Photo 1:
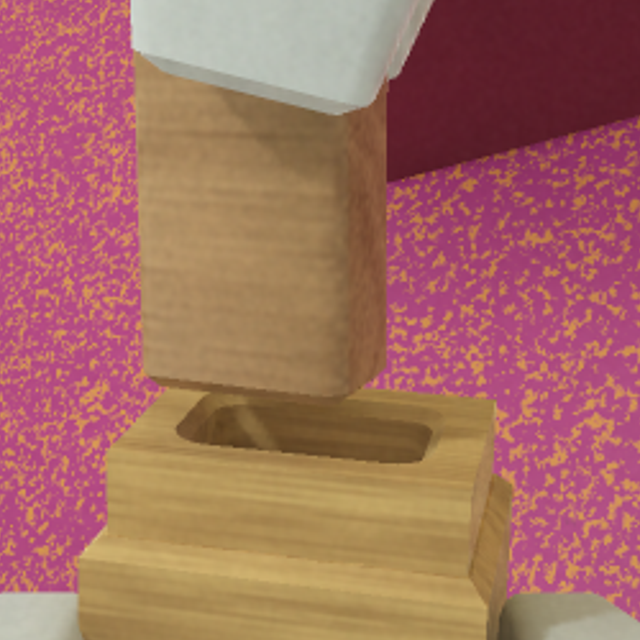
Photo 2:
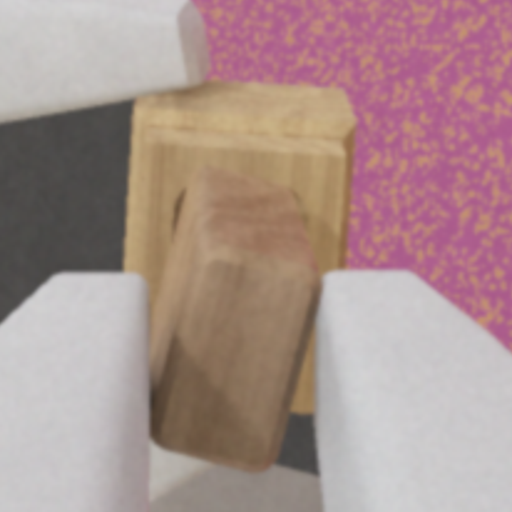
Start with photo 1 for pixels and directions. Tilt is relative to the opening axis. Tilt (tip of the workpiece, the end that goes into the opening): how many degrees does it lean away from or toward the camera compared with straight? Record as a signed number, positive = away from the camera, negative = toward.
-2°

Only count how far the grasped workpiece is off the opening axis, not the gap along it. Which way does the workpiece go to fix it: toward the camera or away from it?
Away from the camera, 0.7 mm.

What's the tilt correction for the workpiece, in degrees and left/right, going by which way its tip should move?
2° left

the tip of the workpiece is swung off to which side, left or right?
right

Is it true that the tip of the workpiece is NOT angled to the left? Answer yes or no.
yes

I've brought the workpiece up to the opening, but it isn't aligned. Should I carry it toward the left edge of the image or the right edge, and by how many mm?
The right edge, 3.4 mm
